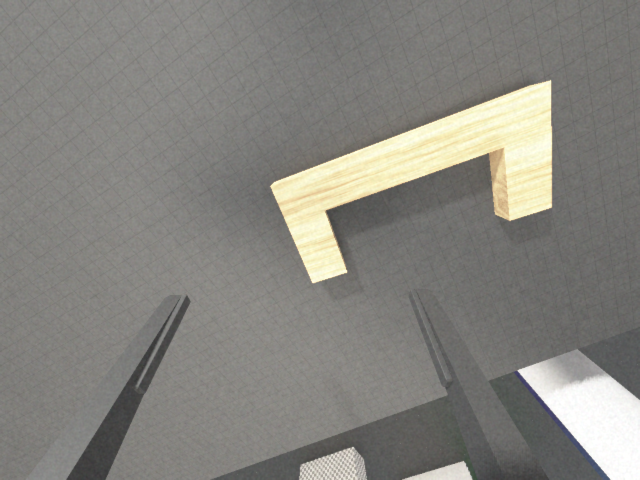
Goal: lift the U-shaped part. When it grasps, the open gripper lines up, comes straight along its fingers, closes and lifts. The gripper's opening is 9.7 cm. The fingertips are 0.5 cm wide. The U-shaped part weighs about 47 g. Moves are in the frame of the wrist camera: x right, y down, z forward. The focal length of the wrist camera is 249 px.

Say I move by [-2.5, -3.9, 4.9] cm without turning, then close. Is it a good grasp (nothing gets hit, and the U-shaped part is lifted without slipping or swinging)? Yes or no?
Yes

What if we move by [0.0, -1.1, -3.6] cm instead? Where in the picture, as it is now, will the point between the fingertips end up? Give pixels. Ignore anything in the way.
[289, 283]

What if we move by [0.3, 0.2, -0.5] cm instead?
[304, 302]

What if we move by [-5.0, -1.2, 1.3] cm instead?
[200, 264]

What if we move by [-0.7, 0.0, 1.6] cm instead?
[287, 287]

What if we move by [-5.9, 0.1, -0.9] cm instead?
[153, 302]

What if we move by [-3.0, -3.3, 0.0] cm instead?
[231, 220]

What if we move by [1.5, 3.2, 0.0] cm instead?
[333, 368]
